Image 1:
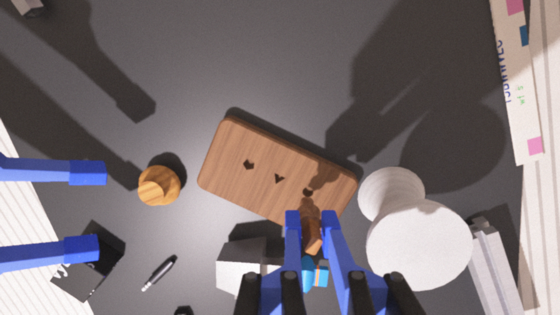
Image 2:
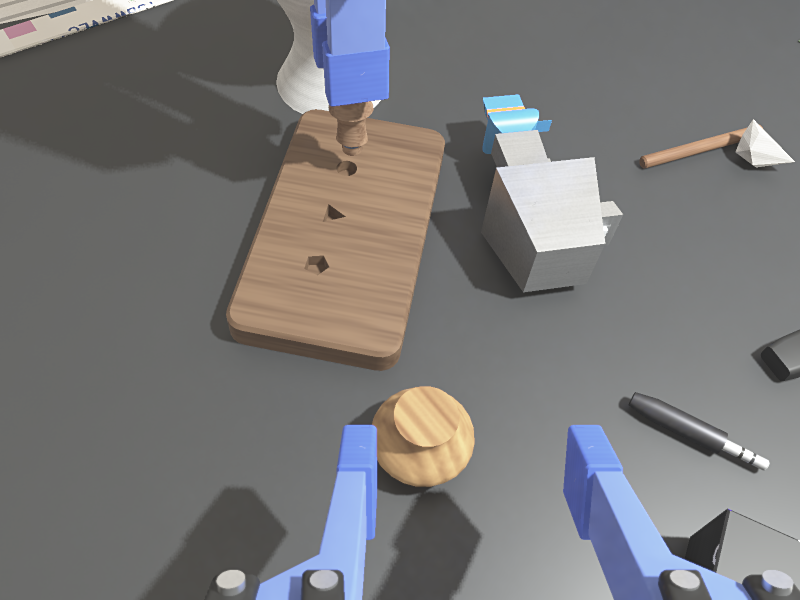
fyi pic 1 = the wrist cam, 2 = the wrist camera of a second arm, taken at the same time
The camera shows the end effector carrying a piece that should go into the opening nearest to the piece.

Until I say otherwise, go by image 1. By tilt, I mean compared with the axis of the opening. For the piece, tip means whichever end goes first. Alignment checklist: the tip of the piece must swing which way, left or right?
right
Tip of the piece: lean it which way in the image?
Right
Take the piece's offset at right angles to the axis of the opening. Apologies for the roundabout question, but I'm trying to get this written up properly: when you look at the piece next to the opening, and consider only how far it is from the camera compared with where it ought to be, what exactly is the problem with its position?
It's too far from the camera
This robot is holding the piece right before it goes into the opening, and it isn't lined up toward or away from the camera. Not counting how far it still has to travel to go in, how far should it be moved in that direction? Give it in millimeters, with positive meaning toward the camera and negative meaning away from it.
+1.7 mm
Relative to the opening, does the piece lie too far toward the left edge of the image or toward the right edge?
It lies too far toward the left edge.
